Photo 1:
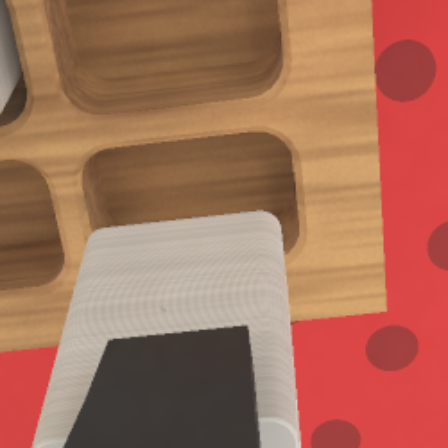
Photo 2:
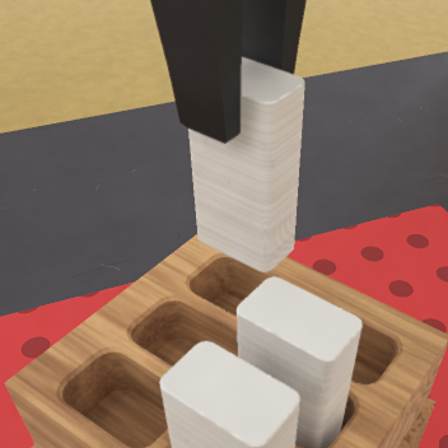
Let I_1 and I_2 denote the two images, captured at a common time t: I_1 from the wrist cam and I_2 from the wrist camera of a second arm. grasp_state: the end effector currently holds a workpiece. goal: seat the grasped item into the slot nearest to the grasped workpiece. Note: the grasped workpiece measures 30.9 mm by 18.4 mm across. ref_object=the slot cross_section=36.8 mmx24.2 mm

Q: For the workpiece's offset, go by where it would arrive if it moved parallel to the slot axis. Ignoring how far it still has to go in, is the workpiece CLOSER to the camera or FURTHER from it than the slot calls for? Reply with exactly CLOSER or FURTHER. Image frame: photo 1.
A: FURTHER

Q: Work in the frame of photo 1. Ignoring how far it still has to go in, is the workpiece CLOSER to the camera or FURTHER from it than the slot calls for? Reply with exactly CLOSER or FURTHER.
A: FURTHER
